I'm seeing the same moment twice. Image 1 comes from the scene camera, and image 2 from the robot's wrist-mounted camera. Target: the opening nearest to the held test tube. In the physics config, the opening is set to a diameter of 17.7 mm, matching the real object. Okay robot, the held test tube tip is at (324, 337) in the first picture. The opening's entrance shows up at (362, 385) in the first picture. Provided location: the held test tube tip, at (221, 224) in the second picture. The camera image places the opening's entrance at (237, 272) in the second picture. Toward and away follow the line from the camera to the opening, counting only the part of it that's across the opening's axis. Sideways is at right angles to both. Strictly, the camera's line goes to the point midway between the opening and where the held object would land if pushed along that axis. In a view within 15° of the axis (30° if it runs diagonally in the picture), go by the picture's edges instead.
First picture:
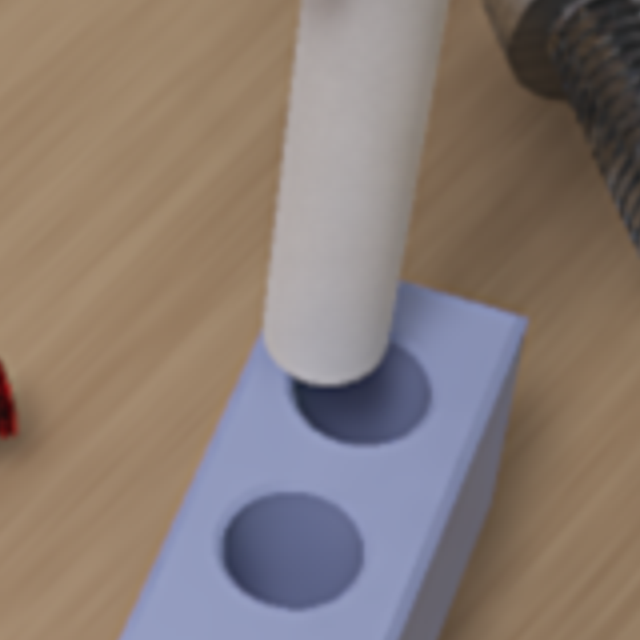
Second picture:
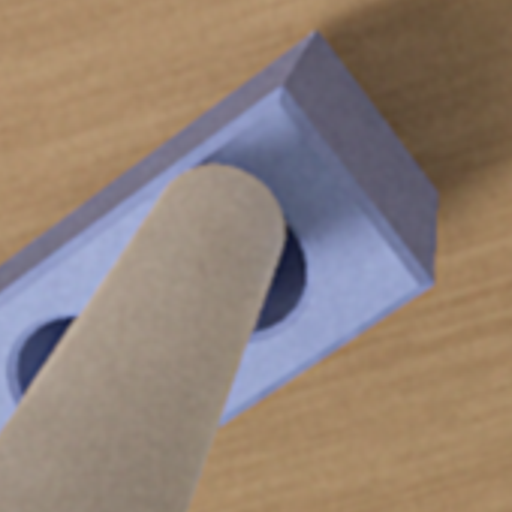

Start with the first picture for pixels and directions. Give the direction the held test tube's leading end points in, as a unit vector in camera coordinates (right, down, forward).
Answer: [-0.03, 0.44, 0.90]

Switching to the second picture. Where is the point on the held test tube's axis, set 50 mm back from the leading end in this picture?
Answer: (115, 434)

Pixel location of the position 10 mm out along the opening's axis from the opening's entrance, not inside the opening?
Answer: (223, 302)

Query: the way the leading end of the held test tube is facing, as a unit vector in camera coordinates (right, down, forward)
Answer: [0.01, -0.44, 0.90]

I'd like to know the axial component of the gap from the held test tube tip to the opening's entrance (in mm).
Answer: 2.6 mm

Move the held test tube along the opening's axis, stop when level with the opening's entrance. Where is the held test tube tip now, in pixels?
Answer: (224, 217)

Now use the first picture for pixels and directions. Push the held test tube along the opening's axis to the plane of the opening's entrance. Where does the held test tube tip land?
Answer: (323, 350)

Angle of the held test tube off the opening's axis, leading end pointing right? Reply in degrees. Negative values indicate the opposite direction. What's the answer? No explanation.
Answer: -1

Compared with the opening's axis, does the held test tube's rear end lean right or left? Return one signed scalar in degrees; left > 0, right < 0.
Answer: -1

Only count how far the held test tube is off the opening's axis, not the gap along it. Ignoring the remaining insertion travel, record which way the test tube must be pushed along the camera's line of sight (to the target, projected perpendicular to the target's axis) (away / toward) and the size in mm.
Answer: Toward, 4.8 mm

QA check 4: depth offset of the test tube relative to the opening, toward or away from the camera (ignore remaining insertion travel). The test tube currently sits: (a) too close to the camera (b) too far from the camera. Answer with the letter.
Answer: b

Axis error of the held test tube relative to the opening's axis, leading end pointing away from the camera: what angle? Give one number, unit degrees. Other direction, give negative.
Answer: +2

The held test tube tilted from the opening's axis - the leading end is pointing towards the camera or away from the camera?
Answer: away

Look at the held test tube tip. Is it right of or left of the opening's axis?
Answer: left

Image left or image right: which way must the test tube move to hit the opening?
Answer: Image right

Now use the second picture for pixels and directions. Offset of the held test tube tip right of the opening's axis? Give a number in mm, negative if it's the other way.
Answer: -4.4

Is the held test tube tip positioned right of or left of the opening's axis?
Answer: left
